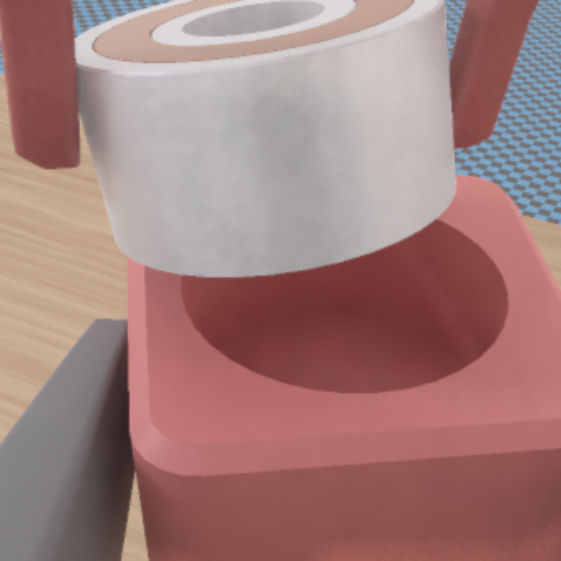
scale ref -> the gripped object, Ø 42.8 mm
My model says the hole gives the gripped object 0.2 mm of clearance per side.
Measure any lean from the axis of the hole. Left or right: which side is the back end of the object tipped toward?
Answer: Left
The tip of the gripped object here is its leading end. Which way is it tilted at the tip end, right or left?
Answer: right
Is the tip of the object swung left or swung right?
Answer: It's swung right.
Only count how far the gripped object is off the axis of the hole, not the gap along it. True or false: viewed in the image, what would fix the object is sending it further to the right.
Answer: True
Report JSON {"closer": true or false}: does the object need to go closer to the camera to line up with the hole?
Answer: {"closer": true}
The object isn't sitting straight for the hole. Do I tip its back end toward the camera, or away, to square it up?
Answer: Toward
